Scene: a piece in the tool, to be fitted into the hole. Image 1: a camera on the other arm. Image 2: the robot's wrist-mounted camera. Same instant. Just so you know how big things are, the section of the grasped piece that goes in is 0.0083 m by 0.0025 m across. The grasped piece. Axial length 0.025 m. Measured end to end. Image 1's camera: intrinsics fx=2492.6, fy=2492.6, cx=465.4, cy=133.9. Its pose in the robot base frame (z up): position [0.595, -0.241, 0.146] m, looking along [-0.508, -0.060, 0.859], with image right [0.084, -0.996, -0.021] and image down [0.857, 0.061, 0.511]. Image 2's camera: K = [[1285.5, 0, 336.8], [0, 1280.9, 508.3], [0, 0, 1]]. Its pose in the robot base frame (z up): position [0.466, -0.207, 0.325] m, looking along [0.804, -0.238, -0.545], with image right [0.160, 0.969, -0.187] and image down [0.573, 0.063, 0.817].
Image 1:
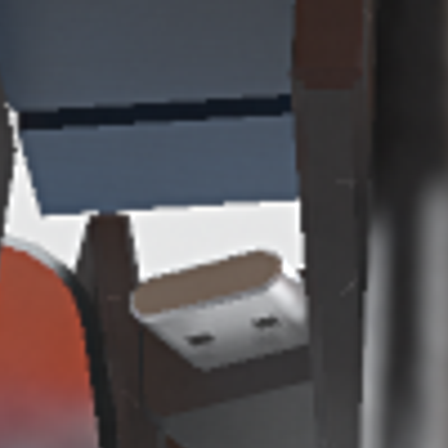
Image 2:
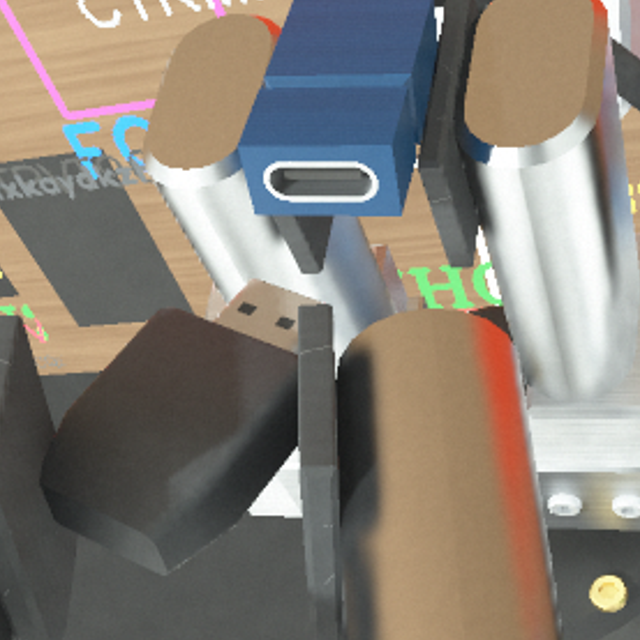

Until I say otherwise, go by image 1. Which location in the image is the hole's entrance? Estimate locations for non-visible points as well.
(185, 135)

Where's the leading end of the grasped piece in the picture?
(203, 283)

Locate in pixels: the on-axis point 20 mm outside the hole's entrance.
(213, 315)

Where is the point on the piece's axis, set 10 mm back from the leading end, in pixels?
(285, 356)

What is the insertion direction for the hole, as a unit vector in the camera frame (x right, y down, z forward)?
[0.02, -0.47, -0.88]

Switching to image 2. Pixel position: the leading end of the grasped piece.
(292, 299)

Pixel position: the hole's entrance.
(320, 181)

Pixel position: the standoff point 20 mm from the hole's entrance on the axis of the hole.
(266, 352)

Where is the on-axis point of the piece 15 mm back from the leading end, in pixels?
(181, 431)

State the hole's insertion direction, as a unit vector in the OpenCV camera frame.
[0.19, -0.79, 0.58]

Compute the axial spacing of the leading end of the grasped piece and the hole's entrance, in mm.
12.6 mm

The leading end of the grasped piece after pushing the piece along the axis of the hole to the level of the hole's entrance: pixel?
(324, 196)

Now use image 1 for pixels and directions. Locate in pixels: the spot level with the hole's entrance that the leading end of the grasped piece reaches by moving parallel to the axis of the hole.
(184, 165)

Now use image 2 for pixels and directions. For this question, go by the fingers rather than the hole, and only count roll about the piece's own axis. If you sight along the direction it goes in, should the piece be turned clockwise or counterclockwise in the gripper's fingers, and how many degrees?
Clockwise, 8 degrees

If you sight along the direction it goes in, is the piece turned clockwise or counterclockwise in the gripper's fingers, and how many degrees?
Counterclockwise, 8 degrees

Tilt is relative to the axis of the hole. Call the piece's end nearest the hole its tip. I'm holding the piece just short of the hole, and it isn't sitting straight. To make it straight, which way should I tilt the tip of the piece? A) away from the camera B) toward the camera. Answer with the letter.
A

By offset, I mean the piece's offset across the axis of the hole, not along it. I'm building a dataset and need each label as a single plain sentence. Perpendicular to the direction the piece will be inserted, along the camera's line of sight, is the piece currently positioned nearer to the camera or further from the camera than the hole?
It is positioned further from the camera.

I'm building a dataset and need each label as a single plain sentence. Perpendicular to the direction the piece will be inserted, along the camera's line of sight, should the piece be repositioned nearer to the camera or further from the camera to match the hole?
It should be repositioned nearer to the camera.

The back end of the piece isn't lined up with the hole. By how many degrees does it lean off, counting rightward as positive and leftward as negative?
-19°

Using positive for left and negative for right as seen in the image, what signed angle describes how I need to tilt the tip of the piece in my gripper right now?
19°

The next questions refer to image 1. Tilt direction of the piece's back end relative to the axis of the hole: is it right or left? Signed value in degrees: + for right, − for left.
21
